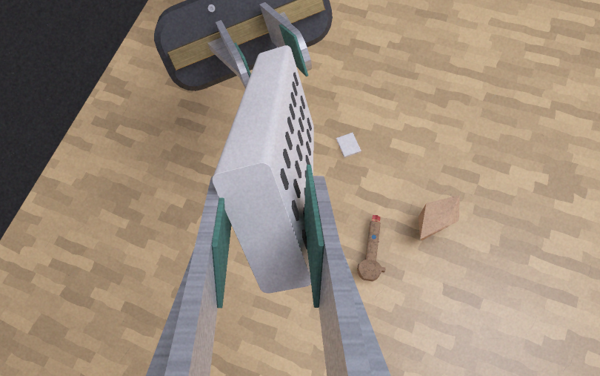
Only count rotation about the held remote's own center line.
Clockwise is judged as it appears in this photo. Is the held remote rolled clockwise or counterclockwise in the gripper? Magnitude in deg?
Counterclockwise, 18 deg
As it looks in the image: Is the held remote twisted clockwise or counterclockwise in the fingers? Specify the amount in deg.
Counterclockwise, 18 deg
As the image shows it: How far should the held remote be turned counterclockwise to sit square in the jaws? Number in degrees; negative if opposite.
-18
